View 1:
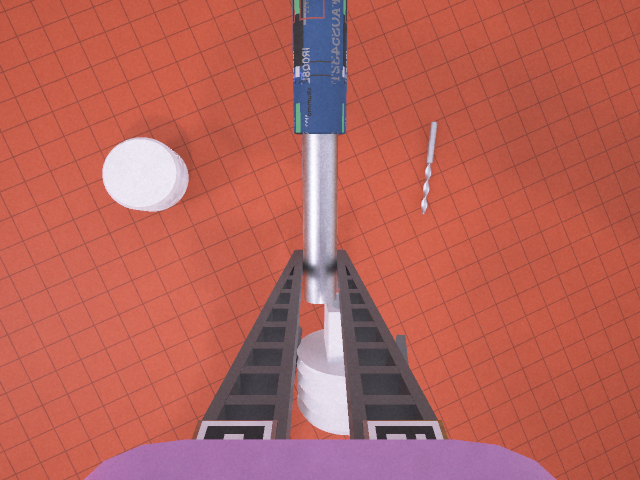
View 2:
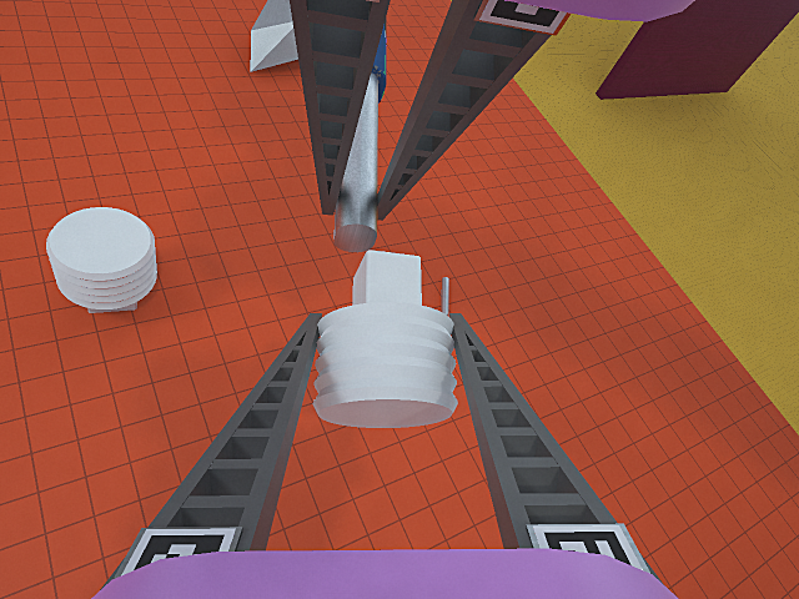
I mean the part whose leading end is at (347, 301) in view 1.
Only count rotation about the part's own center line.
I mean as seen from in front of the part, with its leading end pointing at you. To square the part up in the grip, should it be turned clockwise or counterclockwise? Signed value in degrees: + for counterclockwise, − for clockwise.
-14.6
